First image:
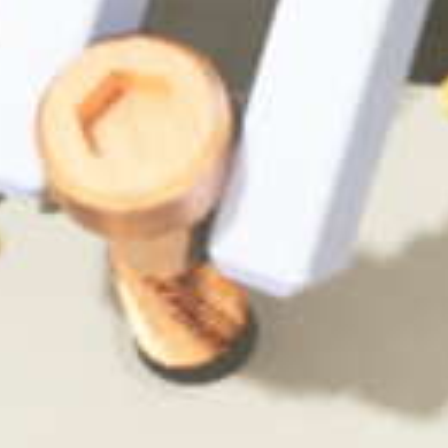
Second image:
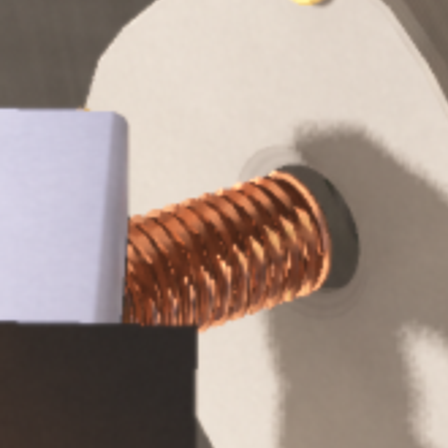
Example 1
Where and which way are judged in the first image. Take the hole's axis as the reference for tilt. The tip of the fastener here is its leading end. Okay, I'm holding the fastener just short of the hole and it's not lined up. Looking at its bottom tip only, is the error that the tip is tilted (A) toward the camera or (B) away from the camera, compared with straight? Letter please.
B
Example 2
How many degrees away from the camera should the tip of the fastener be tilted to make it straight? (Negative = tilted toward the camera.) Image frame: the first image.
-8.2°
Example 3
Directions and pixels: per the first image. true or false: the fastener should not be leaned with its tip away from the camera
true
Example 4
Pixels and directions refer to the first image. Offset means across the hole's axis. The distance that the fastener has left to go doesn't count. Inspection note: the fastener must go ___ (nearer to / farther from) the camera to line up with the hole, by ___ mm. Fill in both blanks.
Nearer to, 0.8 mm
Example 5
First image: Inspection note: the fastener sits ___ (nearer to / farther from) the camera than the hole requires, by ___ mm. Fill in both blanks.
Farther from, 0.8 mm
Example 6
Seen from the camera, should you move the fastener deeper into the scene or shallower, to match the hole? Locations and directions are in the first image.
Shallower
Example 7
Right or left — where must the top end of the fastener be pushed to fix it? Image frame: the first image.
It must be pushed to the right.
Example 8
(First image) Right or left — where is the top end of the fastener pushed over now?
It is pushed over to the left.
